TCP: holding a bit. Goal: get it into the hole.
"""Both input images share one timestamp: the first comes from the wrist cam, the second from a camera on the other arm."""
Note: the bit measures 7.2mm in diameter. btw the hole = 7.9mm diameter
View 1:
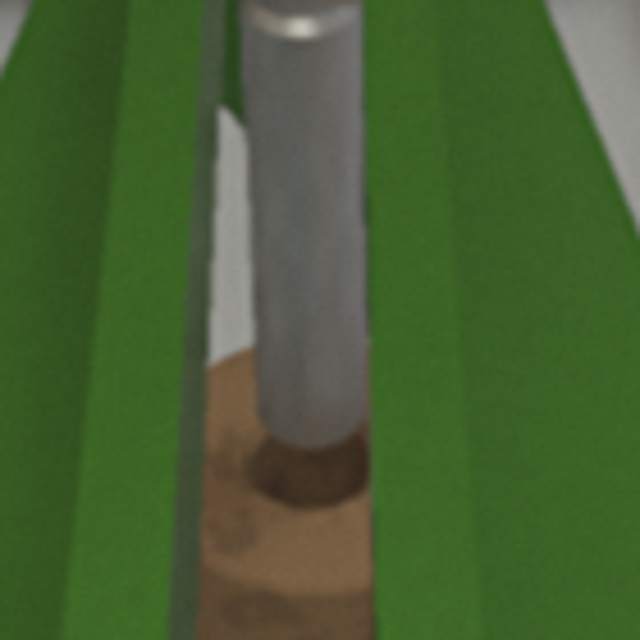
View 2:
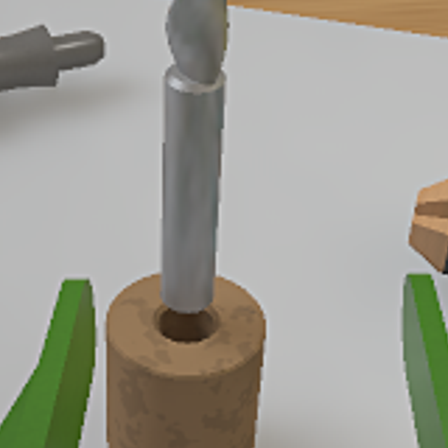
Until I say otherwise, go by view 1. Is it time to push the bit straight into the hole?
Yes. It's lined up and straight, so guide it straight in.
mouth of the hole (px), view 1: [312, 455]
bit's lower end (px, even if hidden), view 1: [311, 412]
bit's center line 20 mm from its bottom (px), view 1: [305, 181]
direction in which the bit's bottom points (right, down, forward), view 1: [0.03, 0.86, 0.52]
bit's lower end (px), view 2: [186, 299]
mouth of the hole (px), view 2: [186, 320]
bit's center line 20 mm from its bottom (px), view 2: [191, 177]
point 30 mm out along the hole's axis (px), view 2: [194, 136]
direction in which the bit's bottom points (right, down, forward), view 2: [-0.05, 0.75, 0.66]
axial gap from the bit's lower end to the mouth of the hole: 3.9 mm
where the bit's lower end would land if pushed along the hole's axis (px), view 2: [185, 320]
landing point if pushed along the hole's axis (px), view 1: [312, 454]
